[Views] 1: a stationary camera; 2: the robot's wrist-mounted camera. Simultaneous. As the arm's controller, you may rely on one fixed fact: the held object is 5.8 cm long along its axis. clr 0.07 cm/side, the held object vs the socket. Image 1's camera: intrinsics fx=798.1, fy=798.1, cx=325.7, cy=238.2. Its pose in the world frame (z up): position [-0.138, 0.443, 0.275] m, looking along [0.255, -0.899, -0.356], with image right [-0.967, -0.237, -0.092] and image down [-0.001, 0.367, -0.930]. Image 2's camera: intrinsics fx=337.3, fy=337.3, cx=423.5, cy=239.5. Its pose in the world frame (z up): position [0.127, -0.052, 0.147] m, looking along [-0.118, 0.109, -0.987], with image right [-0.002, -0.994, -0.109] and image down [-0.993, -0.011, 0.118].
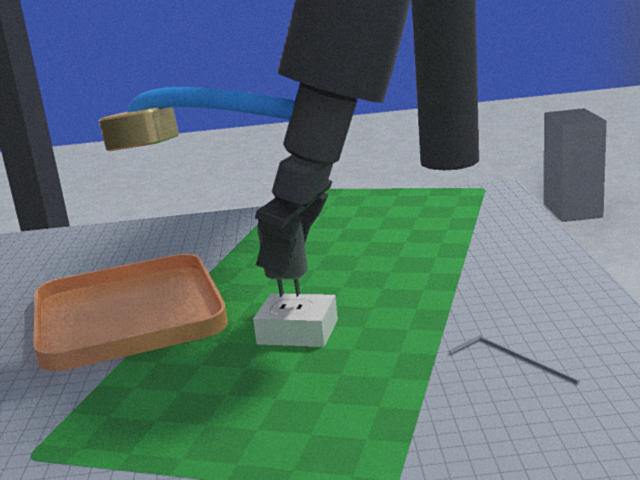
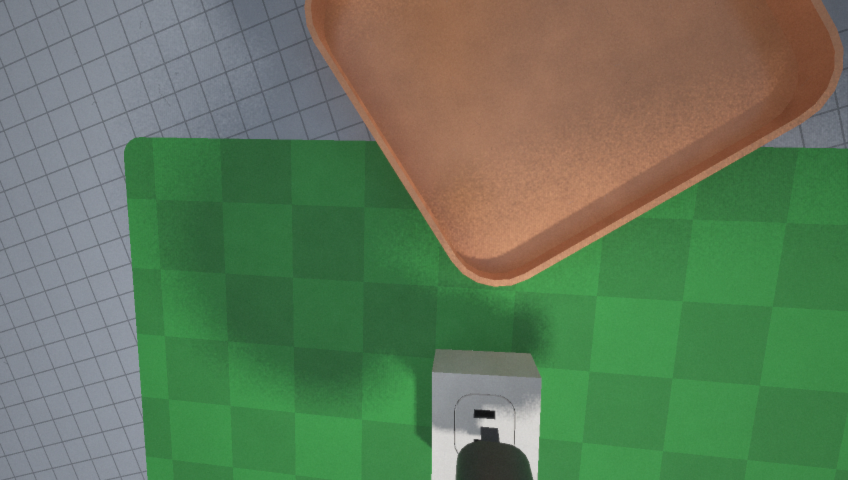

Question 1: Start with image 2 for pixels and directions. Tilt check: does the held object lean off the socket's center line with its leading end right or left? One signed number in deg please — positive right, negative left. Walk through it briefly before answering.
Leading end at (488, 444)
10 mm back along its center line: (490, 464)
If it were straight, that would be at (491, 465)
The difference has a component of 0.6 px left
At about 2.96 px/mm, that's 0.6 / 2.96 = 0.2 mm
Its tail end leans asin(0.2 / 10) = 1° that way, so its leading end points right
Answer: +1
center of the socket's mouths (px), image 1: (291, 306)
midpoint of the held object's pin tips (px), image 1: (290, 295)
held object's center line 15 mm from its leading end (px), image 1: (287, 276)
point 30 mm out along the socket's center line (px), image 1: (286, 269)
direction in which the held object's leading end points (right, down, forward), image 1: [0.12, 0.92, 0.37]
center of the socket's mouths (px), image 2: (484, 429)
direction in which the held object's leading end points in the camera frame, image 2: [0.13, -0.09, 0.99]
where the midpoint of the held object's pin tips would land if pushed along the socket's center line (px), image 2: (487, 428)
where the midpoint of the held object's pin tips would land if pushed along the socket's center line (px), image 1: (291, 305)
